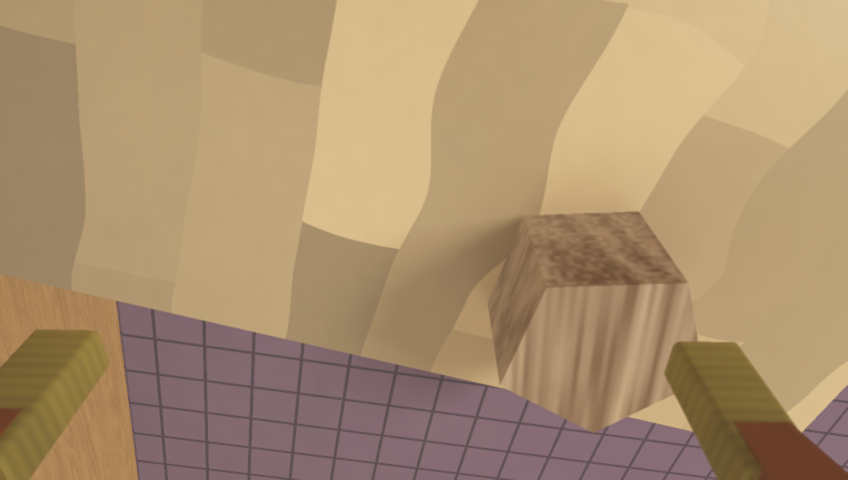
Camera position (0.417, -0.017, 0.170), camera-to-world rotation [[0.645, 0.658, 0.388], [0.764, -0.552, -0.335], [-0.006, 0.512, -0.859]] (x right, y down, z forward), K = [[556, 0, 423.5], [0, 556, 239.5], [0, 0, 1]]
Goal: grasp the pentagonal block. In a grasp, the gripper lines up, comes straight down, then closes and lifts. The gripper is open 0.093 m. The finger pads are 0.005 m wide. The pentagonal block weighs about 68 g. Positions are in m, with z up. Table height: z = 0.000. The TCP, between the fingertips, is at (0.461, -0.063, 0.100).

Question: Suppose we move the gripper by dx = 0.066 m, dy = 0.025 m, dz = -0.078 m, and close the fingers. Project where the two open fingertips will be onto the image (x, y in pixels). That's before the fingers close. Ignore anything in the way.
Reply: (455, 264) and (748, 269)

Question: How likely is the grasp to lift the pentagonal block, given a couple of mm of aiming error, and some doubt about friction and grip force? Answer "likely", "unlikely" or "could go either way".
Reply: likely

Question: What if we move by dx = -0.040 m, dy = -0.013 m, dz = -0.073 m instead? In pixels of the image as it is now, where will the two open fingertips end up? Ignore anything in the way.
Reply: (83, 89) and (443, 97)

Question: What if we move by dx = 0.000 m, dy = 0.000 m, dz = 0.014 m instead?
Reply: (55, 416) and (704, 427)

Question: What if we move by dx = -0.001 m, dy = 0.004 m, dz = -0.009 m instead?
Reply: (137, 298) and (667, 308)
